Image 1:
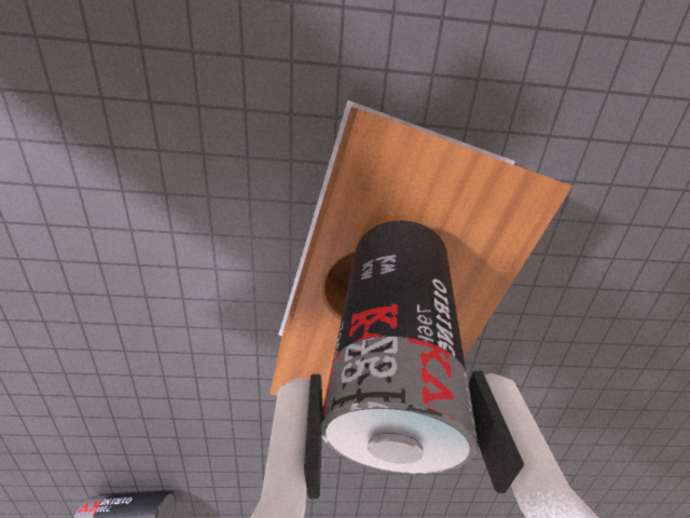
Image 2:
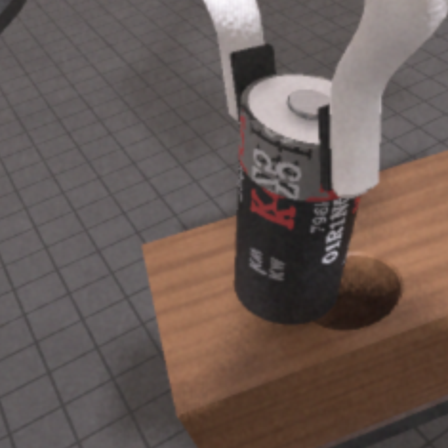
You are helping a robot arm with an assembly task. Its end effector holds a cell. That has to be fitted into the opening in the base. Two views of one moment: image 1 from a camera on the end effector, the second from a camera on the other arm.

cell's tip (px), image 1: (400, 258)
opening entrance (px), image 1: (366, 290)
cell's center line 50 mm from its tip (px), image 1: (395, 444)
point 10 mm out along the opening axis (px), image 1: (370, 308)
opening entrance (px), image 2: (349, 288)
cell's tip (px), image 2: (286, 286)
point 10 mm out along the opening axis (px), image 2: (344, 260)
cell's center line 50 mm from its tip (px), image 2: (311, 107)
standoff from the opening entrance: 3.6 mm
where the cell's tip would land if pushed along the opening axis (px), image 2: (289, 295)
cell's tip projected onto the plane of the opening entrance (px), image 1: (397, 253)

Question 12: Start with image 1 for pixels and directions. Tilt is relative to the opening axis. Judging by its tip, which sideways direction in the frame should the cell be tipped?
Left

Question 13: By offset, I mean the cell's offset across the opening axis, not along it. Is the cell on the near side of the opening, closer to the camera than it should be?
Yes

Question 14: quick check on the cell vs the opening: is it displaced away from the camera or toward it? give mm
toward the camera, 9.3 mm

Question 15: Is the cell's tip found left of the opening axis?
no

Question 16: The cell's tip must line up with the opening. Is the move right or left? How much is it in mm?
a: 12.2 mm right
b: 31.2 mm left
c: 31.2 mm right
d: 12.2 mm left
d

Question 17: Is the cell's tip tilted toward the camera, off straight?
Yes.

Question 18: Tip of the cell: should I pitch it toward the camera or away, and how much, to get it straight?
Away, 9°
